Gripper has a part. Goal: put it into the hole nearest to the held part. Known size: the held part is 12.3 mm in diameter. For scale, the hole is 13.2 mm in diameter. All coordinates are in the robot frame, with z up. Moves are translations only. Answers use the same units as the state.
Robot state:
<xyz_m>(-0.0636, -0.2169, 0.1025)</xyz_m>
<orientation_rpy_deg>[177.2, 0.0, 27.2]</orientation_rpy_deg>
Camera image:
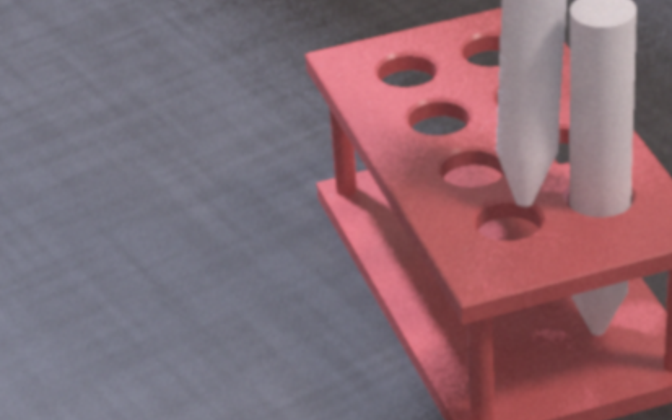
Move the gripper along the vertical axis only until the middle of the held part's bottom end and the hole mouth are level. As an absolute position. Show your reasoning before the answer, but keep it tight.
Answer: Now at (-0.0636, -0.2169, 0.1025)
Move by (0.0000, 0.0000, -0.0006)
x: -0.0636 + 0.0000 = -0.0636
y: -0.2169 + 0.0000 = -0.2169
z: 0.1025 - 0.0006 = 0.1019
So: (-0.0636, -0.2169, 0.1019)
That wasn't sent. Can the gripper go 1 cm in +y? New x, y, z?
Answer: (-0.0636, -0.2069, 0.1025)
